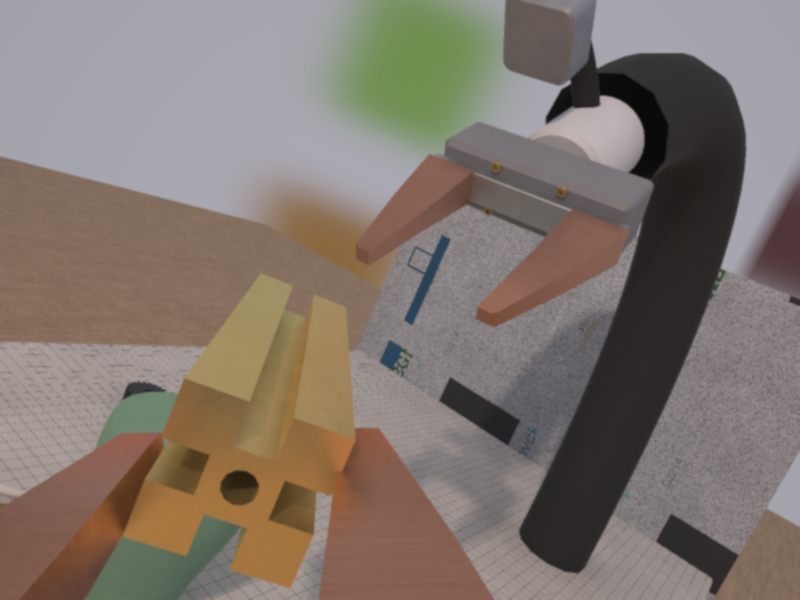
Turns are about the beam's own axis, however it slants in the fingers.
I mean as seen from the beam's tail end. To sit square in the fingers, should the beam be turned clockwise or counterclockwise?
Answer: Counterclockwise

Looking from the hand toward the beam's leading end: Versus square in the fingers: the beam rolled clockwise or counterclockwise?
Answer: Clockwise
